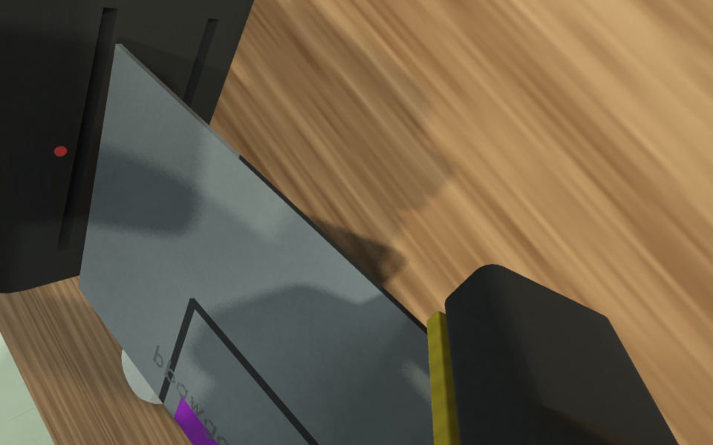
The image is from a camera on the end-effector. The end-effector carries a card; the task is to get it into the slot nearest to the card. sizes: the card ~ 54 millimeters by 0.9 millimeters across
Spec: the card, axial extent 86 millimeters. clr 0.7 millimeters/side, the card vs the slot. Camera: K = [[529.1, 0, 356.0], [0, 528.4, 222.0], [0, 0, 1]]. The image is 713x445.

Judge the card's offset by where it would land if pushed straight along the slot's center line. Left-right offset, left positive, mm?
2 mm
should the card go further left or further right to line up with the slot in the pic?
further right
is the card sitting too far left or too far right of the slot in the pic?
too far left
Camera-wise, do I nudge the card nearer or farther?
nearer
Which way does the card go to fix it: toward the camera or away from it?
Toward the camera, 2 mm.
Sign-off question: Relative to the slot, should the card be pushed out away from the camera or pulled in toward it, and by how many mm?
In toward the camera, 2 mm
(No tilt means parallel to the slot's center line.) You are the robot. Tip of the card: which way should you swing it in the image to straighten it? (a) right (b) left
a
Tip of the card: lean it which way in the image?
Right
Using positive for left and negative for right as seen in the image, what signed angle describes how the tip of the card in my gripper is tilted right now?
3°
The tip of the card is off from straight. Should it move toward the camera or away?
toward
